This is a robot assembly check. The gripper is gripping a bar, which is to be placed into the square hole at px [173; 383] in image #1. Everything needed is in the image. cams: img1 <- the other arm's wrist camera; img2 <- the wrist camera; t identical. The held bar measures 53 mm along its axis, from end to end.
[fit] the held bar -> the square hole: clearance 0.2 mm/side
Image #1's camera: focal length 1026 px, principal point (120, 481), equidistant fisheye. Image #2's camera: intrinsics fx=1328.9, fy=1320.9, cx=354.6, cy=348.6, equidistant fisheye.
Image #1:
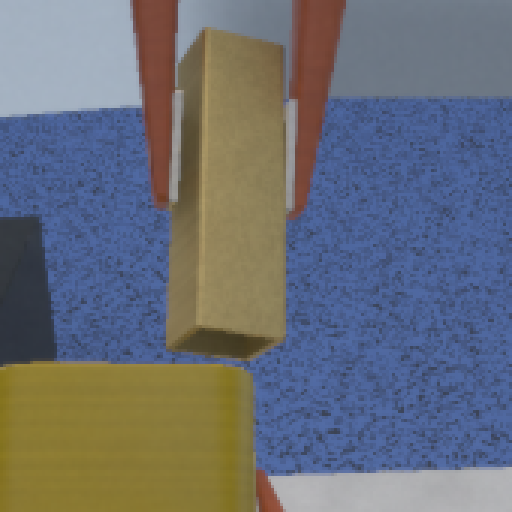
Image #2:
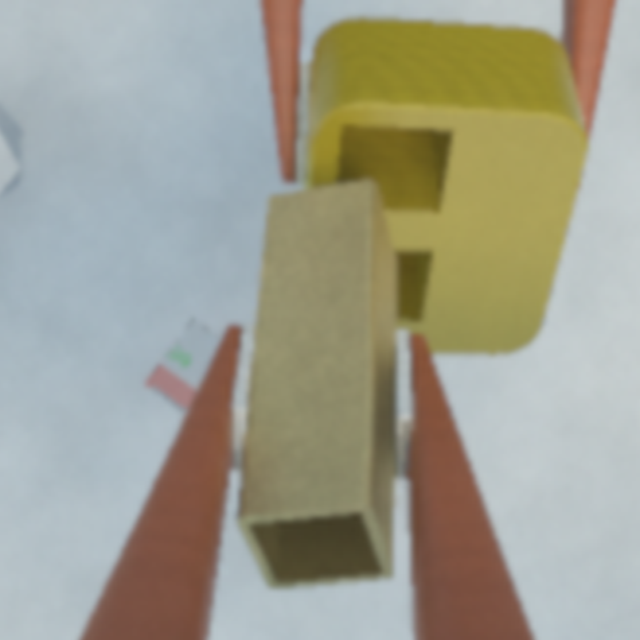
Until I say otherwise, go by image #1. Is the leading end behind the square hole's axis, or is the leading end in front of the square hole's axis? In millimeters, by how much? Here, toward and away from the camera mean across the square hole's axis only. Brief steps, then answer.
Image #1: leading end at (223, 344), square hole at (173, 383)
Image #2: leading end at (332, 228), square hole at (392, 169)
Let g be the gap along the axis, d the offset away from image #1's camera, and s the offset to the right in image #1
s ≈ 7.8 mm
In image #1 it looks 6.1 mm out along the axis: 0.97 g - 0.26 d + 0.01 s = 6.1
In image #2 it looks 7.4 mm out along the axis: 0.65 g + 0.74 d - 0.17 s = 7.4
Solving: g = 7.6 mm, d = 5.1 mm
So: Behind, 5.1 mm
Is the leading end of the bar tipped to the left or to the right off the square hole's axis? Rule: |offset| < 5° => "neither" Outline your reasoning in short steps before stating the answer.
Leading end at (223, 344)
50 mm back along its center line: (229, 71)
If it were straight, that would be at (215, 71)
The difference has a component of 13.5 px to the right
At about 5.79 px/mm, that's 13.5 / 5.79 = 2.3 mm
Its rear end leans asin(2.3 / 50) = 3° that way, so its leading end points to the left
So: neither
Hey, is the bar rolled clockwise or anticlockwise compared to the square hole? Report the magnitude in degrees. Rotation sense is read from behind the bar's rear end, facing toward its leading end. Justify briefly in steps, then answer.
Across its leading end, its midline runs from (178, 338) to (267, 351)
Matched to the square hole, that would run from (176, 342) to (271, 347)
So it's rolled about 16° anticlockwise
So: Anticlockwise, 16°
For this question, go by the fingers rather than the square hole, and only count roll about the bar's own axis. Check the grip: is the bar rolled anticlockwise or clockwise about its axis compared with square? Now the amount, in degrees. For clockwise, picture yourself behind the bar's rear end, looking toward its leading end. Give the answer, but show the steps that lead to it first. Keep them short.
Across its leading end, its midline runs from (178, 338) to (267, 351)
Square in the fingers, that would run from (176, 341) to (271, 348)
So it's rolled about 15° anticlockwise
So: Anticlockwise, 15°
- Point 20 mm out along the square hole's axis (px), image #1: (172, 259)
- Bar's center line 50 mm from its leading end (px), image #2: (318, 528)
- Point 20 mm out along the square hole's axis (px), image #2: (399, 270)
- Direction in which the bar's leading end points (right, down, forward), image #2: [0.02, -0.74, 0.68]
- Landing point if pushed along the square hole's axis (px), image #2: (331, 191)
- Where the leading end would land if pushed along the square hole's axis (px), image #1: (224, 391)
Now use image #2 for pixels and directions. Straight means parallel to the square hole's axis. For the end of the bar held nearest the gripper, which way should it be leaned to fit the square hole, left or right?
right
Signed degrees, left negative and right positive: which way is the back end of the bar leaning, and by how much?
-3°
